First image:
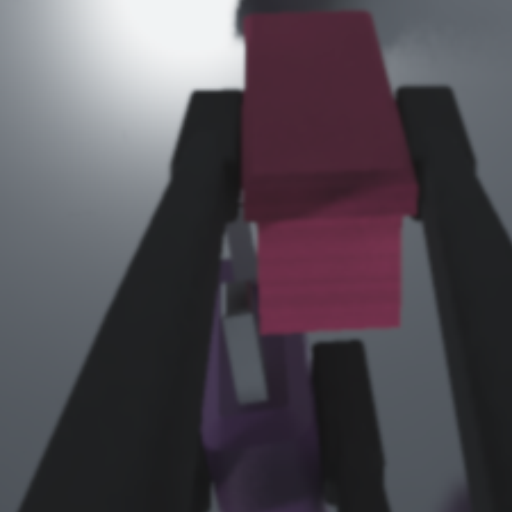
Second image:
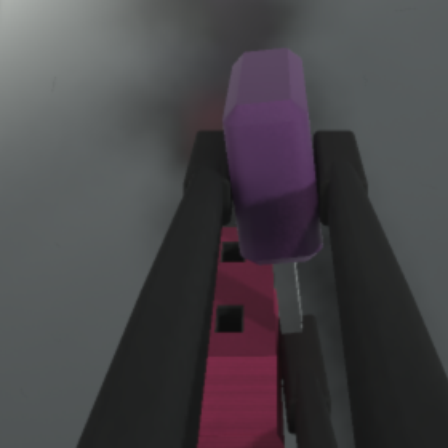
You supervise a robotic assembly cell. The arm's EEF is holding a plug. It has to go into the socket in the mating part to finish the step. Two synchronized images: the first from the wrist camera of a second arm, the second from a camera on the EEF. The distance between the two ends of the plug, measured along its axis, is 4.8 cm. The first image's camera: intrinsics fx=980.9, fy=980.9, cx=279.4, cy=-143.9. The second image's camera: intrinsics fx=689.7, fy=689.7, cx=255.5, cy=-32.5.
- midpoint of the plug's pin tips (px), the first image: (234, 240)
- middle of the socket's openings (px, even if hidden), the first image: (319, 222)
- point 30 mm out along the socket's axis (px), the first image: (321, 381)
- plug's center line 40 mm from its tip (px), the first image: (272, 444)
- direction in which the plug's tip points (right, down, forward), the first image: [-0.13, -0.94, -0.32]
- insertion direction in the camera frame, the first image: [-0.03, -0.95, -0.30]
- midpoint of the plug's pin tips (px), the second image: (290, 287)
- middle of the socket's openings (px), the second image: (231, 282)
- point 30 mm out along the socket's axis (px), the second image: (229, 153)
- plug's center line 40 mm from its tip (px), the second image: (269, 109)
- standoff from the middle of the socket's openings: 0.5 mm
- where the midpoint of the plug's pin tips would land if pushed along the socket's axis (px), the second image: (290, 289)
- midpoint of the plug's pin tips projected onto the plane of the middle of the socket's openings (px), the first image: (234, 237)
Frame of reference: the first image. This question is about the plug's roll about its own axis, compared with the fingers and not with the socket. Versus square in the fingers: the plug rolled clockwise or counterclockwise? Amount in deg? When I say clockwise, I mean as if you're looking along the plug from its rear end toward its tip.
0.0 degrees
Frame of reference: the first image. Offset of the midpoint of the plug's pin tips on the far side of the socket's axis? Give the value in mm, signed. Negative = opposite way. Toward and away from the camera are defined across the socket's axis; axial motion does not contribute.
-2.5
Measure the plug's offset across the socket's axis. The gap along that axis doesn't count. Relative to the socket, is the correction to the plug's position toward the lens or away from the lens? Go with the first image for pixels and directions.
Away from the lens
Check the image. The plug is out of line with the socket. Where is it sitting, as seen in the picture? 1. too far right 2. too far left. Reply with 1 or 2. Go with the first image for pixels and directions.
2
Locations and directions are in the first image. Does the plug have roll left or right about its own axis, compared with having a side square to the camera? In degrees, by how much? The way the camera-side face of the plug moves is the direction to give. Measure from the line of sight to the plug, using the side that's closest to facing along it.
left, 6.1 degrees
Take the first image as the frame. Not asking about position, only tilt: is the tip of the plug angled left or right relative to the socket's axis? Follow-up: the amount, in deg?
left, 6.2 degrees
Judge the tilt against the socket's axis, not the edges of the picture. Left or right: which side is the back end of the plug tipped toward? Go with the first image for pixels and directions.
Right
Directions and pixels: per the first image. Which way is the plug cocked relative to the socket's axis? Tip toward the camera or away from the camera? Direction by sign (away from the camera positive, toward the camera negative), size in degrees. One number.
-1.1
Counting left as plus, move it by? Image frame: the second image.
12.6 mm
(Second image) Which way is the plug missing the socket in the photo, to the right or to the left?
It's missing it to the right.
